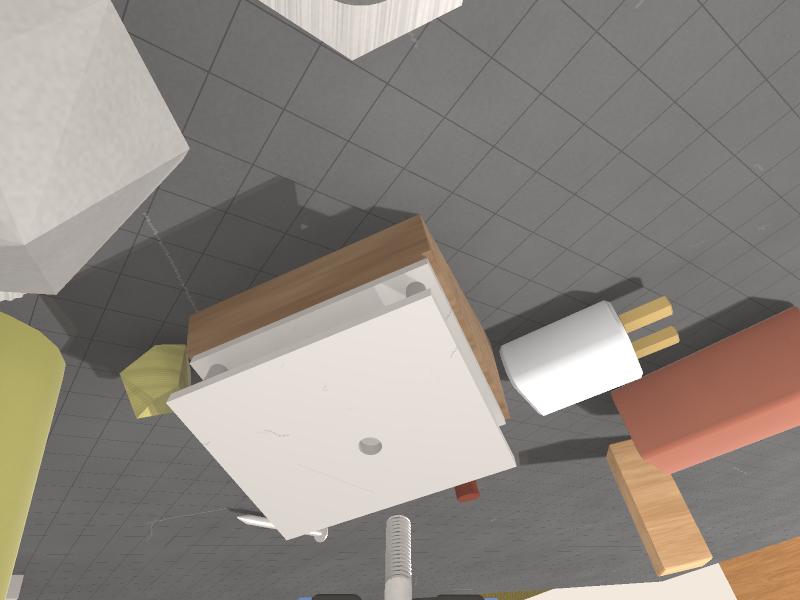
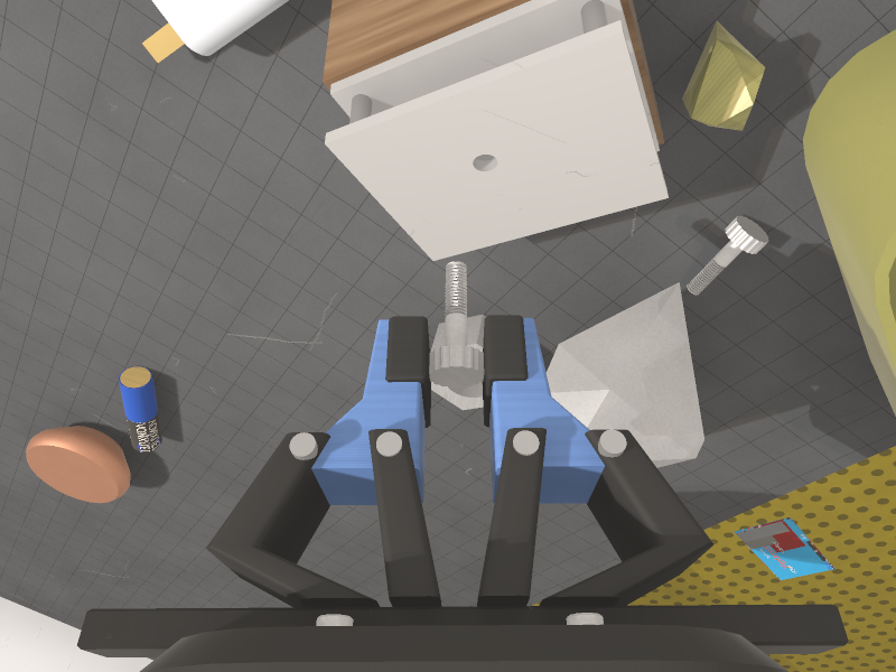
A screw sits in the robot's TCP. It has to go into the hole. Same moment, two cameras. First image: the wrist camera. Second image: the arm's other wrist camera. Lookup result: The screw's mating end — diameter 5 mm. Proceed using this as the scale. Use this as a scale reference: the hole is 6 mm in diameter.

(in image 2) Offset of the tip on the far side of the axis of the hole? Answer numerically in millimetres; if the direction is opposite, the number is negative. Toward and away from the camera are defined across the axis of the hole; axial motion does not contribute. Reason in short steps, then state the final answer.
Image 2: tip at (456, 266), hole at (485, 163)
Image 1: tip at (398, 522), hole at (370, 446)
Let g be the gap along the axis, d the offset away from image 2's camera, and s the offset to the right in image 2
s ≈ -7.3 mm
In image 2 it looks 22.5 mm out along the axis: 0.75 g + 0.66 d + 0.02 s = 22.5
In image 1 it looks 14.5 mm out along the axis: 0.7 g - 0.71 d + 0.08 s = 14.5
Solving: g = 26.2 mm, d = 4.6 mm
Answer: +4.6
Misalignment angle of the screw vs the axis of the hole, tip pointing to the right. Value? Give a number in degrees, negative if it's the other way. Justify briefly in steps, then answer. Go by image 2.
Tip at (456, 266)
20 mm back along its center line: (456, 345)
If it were straight, that would be at (456, 345)
The difference has a component of 0.3 px to the left
At about 4.65 px/mm, that's 0.3 / 4.65 = 0.1 mm
Its tail end leans asin(0.1 / 20) = 0° that way
Answer: 0
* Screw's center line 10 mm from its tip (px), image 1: (398, 568)
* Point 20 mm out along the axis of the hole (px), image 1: (365, 513)
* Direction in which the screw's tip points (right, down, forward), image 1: [0.00, -0.48, 0.88]
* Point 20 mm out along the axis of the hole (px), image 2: (487, 231)
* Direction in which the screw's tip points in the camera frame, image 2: [0.00, -0.90, 0.44]
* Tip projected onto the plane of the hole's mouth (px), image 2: (455, 176)
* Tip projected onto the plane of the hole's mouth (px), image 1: (398, 431)
